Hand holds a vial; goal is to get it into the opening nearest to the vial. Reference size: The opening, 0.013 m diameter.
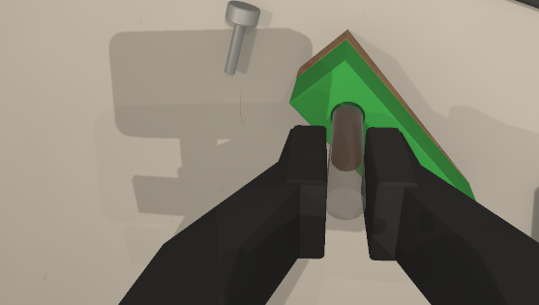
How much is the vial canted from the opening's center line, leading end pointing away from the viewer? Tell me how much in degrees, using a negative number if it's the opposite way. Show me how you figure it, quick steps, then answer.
If it were straight, the vial would be seen about 30° from end-on
It's seen about 30° from end-on
Its rear end leans 30 - 30 = 0°
Answer: 0
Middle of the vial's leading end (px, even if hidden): (347,116)
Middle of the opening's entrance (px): (347,116)
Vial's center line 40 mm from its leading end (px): (345,186)
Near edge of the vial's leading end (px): (348,104)
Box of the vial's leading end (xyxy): [334, 104, 361, 128]
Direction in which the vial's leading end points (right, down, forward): [0.09, -0.48, 0.87]
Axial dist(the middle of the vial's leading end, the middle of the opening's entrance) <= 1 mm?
Yes
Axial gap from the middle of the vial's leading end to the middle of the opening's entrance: 0.2 mm
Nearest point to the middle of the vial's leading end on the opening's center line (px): (347,117)
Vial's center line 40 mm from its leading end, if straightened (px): (345,186)
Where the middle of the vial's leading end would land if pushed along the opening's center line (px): (347,116)
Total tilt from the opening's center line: 0°
